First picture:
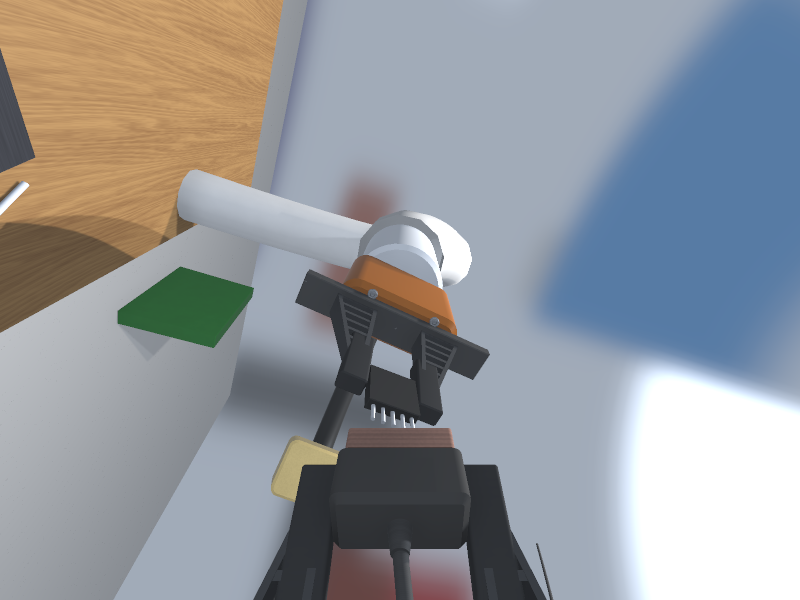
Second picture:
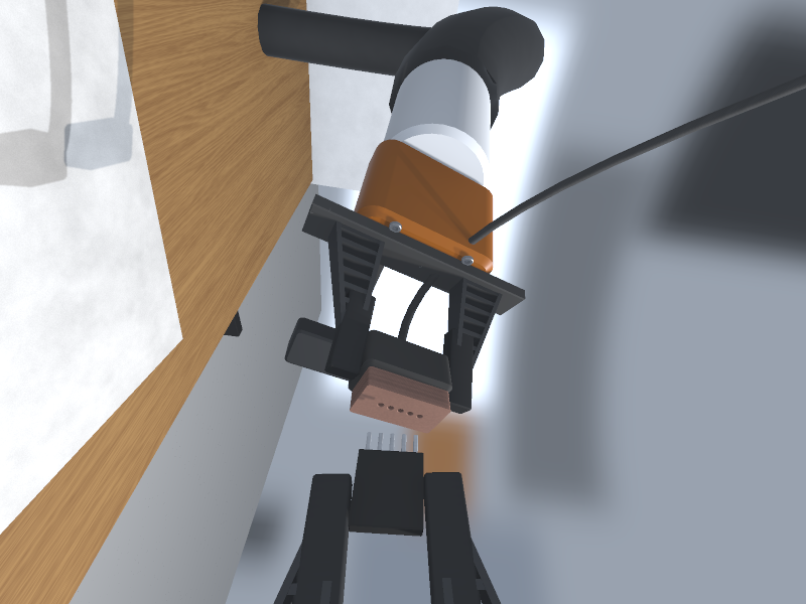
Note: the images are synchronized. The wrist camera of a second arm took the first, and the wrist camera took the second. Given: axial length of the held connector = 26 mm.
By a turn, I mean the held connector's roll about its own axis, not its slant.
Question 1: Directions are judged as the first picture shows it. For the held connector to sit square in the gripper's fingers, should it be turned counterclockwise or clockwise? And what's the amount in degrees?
0.0 degrees
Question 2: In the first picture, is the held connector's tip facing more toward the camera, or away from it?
Toward
